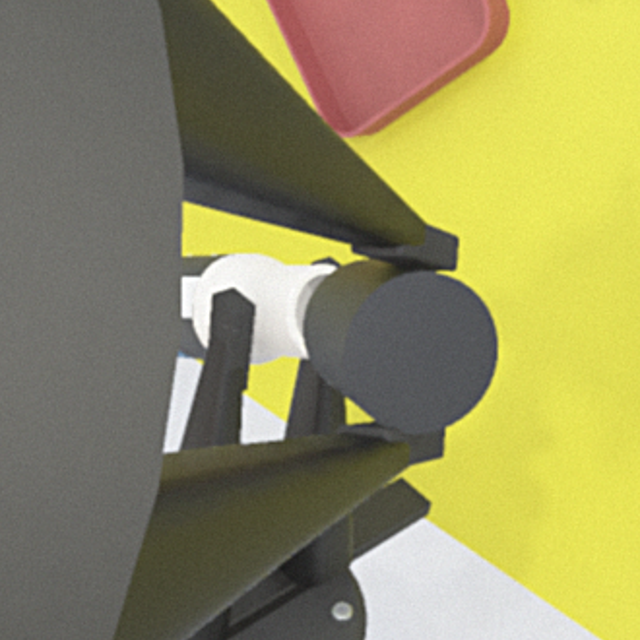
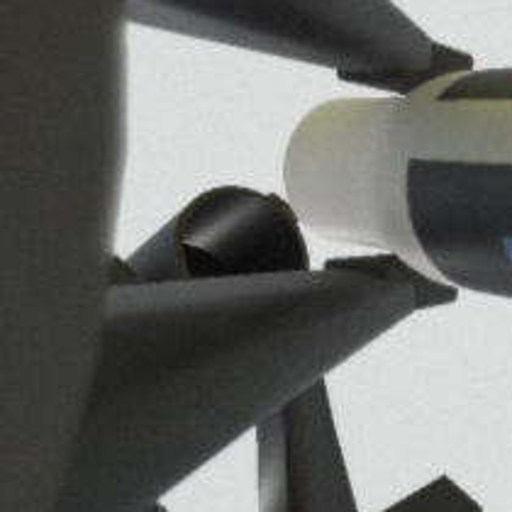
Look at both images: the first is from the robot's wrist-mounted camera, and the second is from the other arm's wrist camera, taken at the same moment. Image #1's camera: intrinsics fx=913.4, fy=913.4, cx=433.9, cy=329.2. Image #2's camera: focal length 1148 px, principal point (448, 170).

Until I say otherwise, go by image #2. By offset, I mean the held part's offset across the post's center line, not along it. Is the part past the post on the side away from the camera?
Yes
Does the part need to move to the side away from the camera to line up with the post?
No
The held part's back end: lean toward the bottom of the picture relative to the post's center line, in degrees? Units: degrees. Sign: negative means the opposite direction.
24.8
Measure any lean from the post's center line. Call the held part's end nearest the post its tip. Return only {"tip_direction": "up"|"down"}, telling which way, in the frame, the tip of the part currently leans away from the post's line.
{"tip_direction": "up"}
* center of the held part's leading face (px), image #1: (370, 327)
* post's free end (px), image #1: (326, 312)
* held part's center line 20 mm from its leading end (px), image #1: (413, 348)
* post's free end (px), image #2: (344, 170)
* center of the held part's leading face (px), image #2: (245, 254)
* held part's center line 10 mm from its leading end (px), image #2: (214, 277)
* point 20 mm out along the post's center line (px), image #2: (261, 164)
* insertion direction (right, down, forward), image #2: [0.62, 0.04, -0.78]
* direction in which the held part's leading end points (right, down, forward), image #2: [0.58, -0.39, -0.72]
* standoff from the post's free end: 0.0267 m
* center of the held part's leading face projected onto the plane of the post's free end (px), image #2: (351, 275)
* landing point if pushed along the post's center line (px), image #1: (267, 321)
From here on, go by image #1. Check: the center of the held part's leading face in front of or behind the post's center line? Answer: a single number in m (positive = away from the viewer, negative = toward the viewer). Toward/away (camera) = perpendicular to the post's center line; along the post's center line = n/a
-0.0126
